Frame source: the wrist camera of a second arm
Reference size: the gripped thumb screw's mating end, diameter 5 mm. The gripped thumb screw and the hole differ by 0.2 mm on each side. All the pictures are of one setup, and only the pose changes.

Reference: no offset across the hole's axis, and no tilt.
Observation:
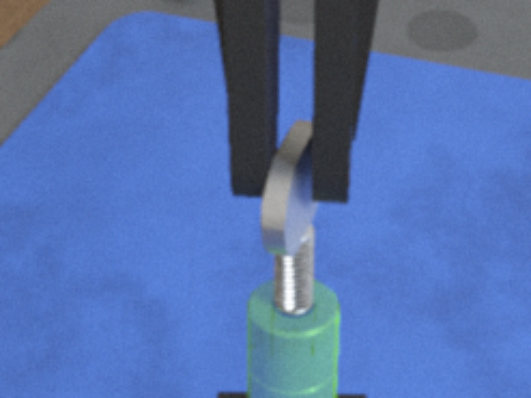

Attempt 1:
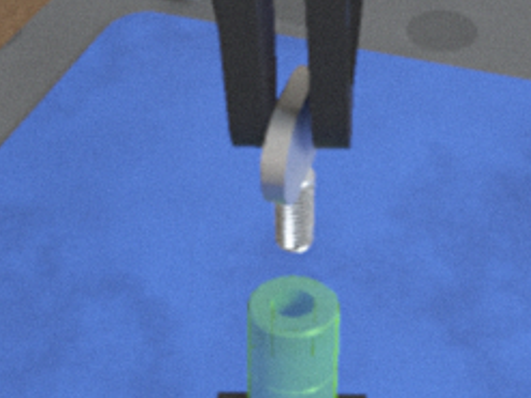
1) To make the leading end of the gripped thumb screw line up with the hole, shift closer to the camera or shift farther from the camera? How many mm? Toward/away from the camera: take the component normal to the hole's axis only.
Closer, 3.7 mm

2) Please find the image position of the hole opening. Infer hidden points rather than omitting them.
(293, 303)

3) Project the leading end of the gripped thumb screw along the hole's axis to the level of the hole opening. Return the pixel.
(293, 284)

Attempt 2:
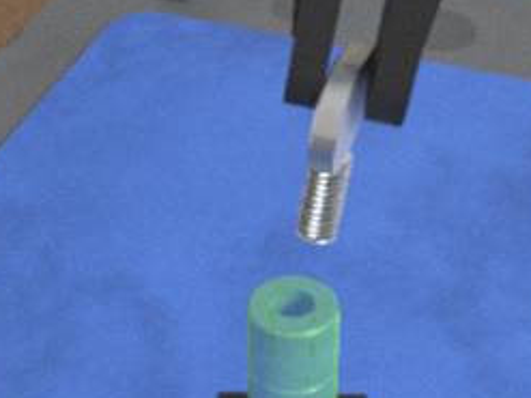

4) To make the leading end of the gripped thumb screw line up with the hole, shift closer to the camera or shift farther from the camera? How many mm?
Farther, 2.2 mm

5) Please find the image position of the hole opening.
(293, 303)

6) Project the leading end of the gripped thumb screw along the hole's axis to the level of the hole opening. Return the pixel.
(313, 315)

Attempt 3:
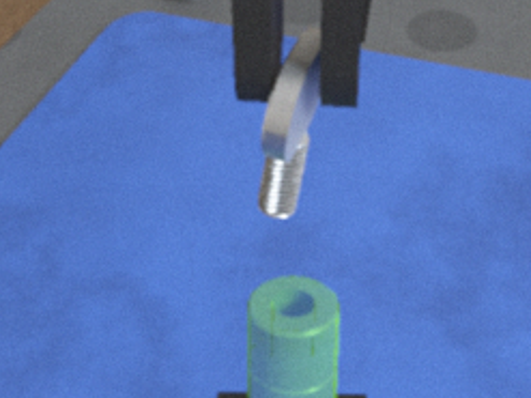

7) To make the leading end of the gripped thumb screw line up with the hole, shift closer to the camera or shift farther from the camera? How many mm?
Closer, 3.1 mm

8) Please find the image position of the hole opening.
(293, 303)

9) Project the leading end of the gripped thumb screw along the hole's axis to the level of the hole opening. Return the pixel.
(275, 287)

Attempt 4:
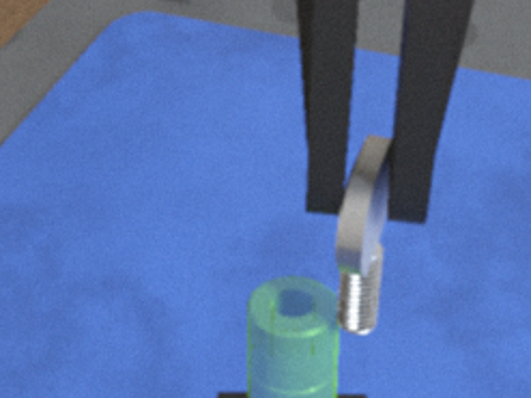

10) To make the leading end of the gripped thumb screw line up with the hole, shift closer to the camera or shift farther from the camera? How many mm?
Farther, 3.2 mm

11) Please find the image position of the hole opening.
(293, 303)

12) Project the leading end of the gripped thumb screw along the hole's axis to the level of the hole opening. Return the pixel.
(356, 323)

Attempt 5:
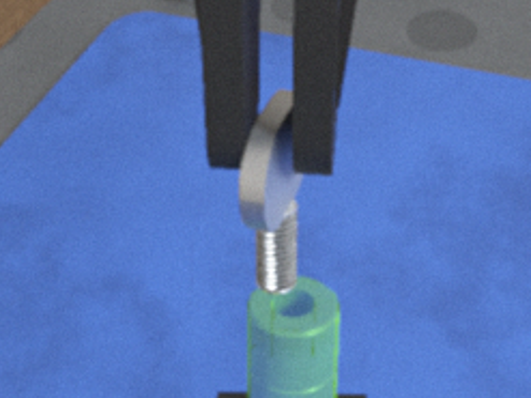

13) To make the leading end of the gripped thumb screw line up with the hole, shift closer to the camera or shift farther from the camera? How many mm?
Farther, 4.5 mm

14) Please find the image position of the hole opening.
(293, 303)

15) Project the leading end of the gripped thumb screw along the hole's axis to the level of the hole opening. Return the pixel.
(275, 326)

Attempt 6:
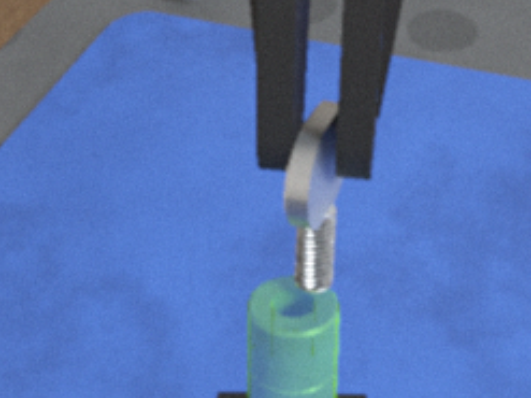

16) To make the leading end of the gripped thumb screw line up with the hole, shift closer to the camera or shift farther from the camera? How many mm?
Closer, 2.5 mm

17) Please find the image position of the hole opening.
(293, 303)

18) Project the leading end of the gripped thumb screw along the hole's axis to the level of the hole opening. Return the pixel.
(313, 291)

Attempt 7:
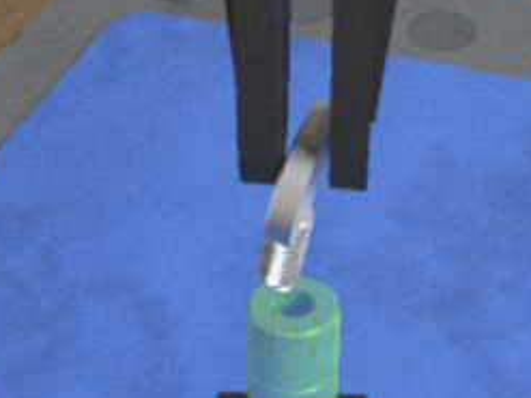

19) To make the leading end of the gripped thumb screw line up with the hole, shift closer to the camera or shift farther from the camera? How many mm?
Farther, 3.3 mm

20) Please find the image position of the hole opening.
(293, 303)

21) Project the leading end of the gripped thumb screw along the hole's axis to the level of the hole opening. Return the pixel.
(276, 320)
